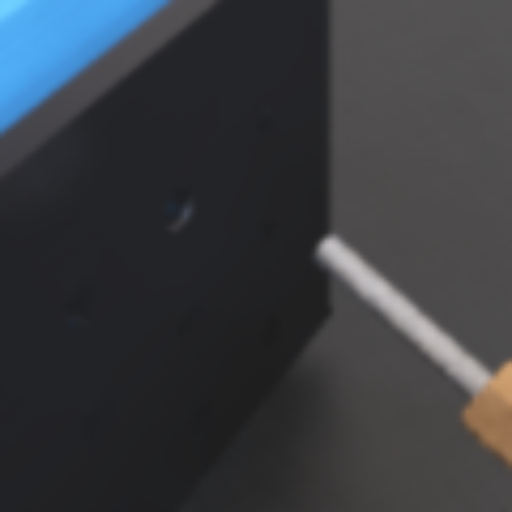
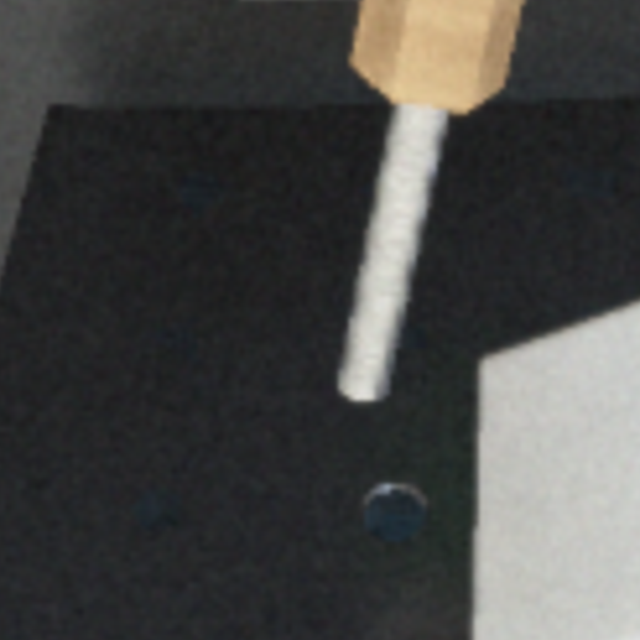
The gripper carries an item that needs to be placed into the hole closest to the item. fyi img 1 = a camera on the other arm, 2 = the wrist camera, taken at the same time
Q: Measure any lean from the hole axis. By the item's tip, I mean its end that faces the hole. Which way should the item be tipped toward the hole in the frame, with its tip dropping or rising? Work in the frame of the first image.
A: dropping

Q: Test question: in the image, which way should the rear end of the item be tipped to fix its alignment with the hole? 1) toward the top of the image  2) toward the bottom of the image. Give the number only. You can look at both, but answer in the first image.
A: 1

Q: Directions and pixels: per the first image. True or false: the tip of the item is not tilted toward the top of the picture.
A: False

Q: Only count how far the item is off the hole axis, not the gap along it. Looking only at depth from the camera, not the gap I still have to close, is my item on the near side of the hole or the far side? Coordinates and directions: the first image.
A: It's on the far side.

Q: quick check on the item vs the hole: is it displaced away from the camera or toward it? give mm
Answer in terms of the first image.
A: away from the camera, 1.3 mm

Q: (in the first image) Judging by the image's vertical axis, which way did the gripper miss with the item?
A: Up

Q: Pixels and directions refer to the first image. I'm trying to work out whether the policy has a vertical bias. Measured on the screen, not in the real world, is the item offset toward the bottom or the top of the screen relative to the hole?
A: Top
